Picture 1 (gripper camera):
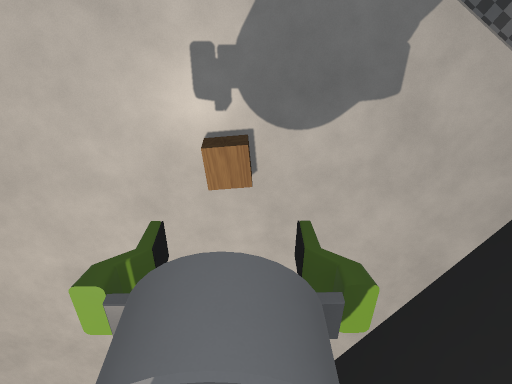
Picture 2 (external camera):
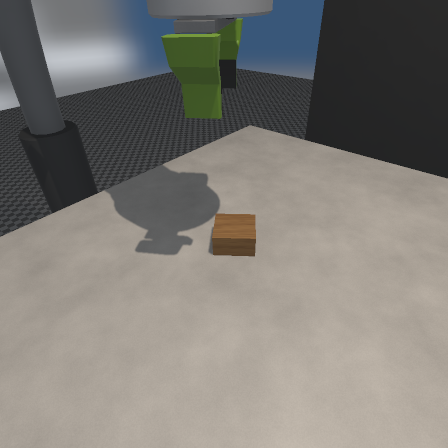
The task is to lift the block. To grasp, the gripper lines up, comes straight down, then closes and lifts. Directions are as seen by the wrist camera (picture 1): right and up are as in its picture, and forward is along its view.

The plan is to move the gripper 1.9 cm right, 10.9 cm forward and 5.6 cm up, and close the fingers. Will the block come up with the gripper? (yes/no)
no

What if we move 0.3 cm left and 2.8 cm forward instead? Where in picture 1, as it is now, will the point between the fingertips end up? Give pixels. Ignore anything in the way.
(229, 232)

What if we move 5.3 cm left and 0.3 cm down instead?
(129, 245)

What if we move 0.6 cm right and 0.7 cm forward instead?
(243, 237)

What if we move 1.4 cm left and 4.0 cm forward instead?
(213, 230)

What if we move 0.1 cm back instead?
(230, 239)

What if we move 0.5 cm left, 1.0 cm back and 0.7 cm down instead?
(219, 255)

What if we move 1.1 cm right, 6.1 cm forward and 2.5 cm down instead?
(253, 263)

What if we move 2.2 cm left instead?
(189, 238)
